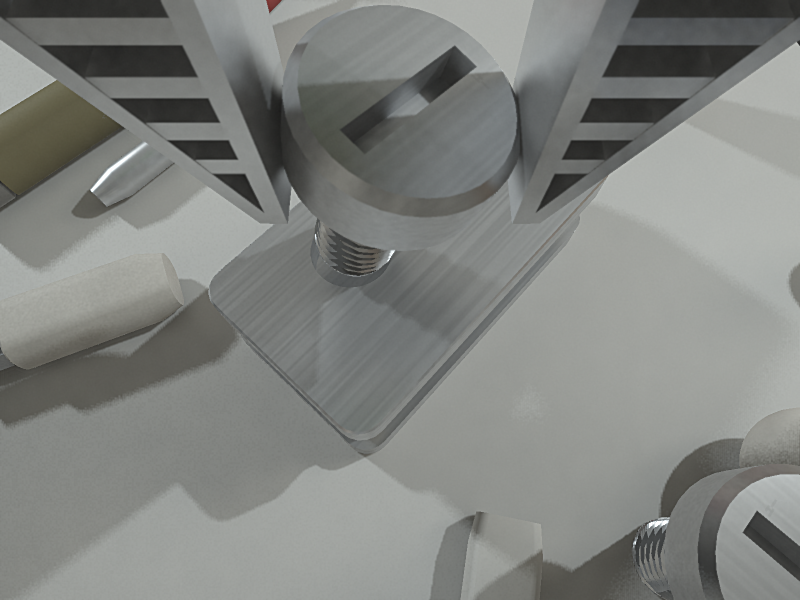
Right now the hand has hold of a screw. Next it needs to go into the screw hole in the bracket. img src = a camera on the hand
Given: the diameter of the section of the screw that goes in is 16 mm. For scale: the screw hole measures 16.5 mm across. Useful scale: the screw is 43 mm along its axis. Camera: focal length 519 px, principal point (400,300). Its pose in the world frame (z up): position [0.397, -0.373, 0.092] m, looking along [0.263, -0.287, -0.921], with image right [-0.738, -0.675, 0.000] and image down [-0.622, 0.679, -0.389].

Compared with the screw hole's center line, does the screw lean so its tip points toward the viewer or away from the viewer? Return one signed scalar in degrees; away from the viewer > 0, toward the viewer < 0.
8

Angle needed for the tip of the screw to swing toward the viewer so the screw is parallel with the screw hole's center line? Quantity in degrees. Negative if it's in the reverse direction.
8

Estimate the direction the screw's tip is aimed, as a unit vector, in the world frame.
[0.24, 0.10, -0.97]

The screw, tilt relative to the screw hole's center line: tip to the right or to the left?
Left

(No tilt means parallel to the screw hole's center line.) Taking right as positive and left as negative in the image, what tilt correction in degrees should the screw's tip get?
13°

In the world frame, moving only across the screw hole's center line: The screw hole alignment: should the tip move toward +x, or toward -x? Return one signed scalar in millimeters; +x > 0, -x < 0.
0.3

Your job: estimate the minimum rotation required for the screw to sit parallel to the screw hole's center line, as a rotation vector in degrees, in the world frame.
[-6, 14, 0]

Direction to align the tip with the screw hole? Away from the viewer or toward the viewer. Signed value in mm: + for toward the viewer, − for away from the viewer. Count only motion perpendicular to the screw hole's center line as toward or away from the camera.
0.3

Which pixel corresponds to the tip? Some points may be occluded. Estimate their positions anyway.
(354,240)

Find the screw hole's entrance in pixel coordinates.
(351,250)

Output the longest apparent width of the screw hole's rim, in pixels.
82

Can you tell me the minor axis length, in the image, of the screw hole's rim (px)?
72

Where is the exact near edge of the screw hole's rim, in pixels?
(357,286)

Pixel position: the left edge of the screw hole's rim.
(310,256)

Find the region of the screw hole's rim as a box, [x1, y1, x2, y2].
[310, 215, 392, 287]

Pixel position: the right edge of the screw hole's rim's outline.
(391,243)

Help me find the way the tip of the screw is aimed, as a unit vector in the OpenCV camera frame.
[-0.25, 0.30, 0.92]

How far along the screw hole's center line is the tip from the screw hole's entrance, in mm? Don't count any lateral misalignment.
3.1 mm

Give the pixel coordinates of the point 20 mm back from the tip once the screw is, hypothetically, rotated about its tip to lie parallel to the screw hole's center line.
(343,178)

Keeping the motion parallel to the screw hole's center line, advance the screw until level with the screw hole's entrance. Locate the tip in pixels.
(355,248)
